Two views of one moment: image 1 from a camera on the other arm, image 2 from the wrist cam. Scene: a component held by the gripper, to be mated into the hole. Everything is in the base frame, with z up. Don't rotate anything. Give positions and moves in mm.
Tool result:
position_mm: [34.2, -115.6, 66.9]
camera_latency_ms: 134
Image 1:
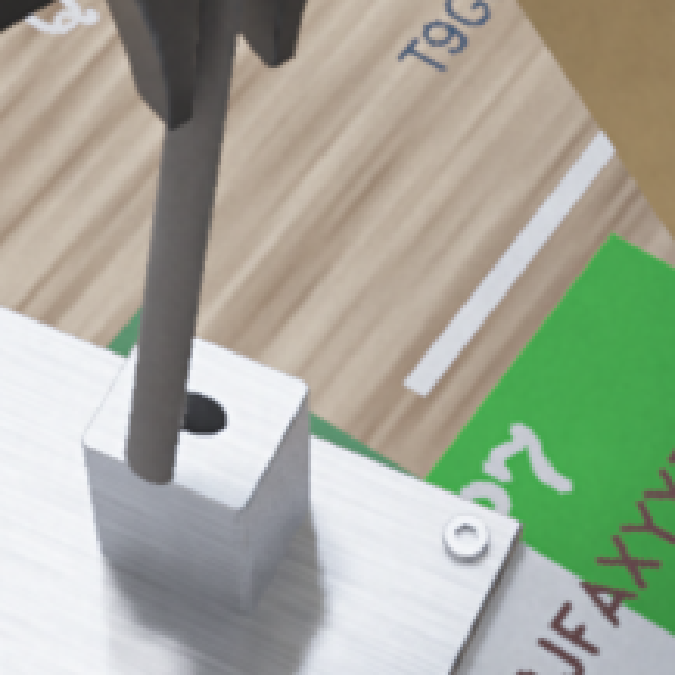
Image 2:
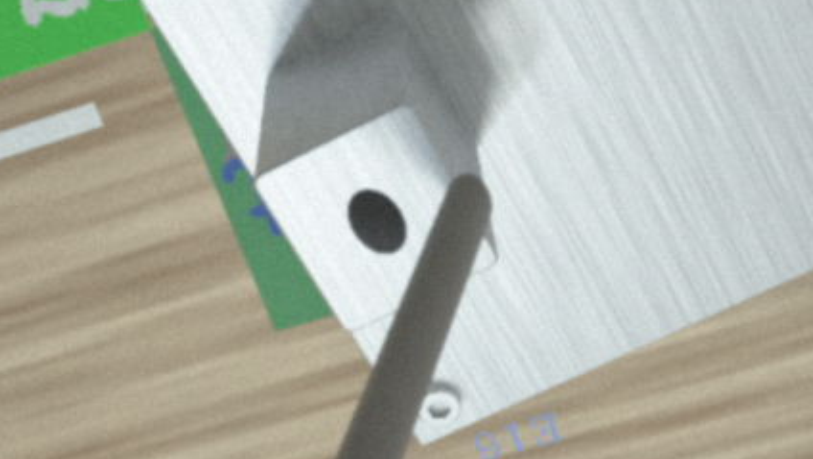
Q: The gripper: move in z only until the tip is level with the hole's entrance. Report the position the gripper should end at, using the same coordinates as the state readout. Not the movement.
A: [34.2, -115.6, 62.7]
